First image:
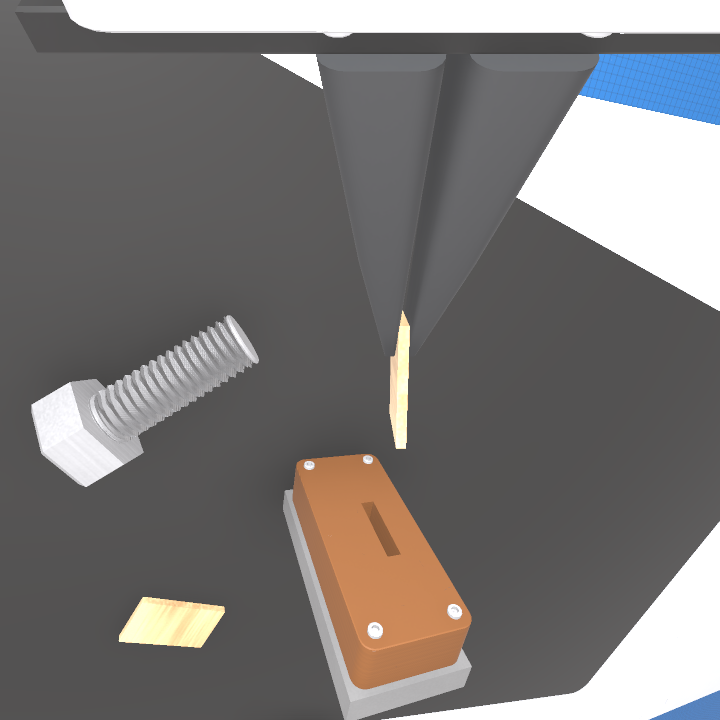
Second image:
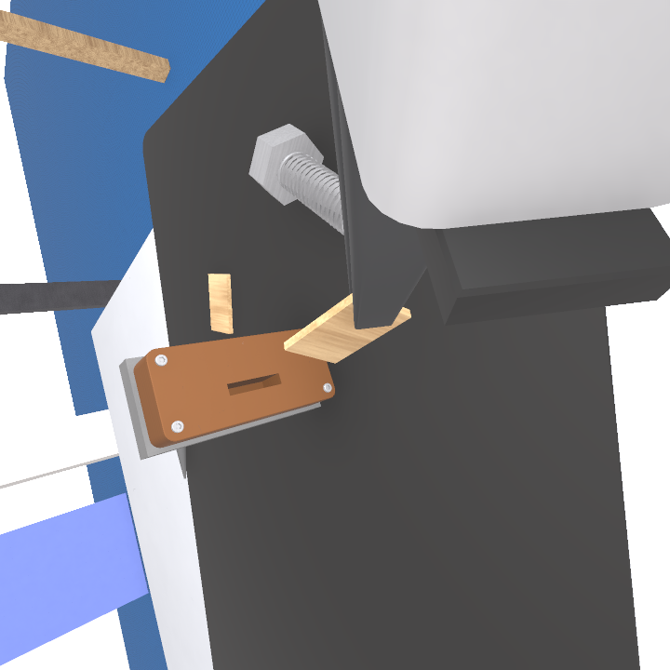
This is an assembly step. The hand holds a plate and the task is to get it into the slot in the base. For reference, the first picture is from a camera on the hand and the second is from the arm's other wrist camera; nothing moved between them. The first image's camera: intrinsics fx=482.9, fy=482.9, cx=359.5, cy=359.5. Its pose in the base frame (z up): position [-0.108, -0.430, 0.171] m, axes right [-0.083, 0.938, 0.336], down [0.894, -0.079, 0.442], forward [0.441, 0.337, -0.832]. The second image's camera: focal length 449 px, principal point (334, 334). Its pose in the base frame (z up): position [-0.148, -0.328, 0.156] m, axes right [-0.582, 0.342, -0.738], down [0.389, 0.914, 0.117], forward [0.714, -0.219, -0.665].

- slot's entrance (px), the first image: (379, 527)
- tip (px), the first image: (397, 430)
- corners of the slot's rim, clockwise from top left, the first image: (361, 503), (373, 501), (400, 554), (387, 556)
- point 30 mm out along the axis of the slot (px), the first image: (394, 464)
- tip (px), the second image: (310, 353)
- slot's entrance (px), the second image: (255, 383)
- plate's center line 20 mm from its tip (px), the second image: (344, 331)
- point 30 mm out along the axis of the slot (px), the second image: (289, 366)
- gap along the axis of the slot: 44 mm
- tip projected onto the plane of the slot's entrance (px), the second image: (256, 381)
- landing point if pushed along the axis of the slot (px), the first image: (376, 525)

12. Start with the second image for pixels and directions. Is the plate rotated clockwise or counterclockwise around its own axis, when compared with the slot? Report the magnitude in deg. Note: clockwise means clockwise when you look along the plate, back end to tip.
clockwise, 19.0 degrees

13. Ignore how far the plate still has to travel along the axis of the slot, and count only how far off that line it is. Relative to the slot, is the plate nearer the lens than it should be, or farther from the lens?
Farther

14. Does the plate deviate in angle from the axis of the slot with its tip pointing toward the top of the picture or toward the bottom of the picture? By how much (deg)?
down, 4.8 degrees

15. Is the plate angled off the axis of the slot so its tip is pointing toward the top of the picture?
no

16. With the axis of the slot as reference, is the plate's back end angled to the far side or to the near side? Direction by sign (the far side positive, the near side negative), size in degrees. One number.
9.2

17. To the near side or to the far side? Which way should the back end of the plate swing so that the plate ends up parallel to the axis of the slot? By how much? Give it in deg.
near side, 9.2 degrees

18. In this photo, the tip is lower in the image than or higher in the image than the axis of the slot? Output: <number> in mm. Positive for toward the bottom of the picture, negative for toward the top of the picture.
-1

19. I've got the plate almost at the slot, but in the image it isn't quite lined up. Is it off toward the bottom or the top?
top

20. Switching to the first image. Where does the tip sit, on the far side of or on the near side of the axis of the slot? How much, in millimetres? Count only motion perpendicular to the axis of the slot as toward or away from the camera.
0 mm

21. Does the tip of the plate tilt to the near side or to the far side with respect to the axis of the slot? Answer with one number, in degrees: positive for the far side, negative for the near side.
-3.4
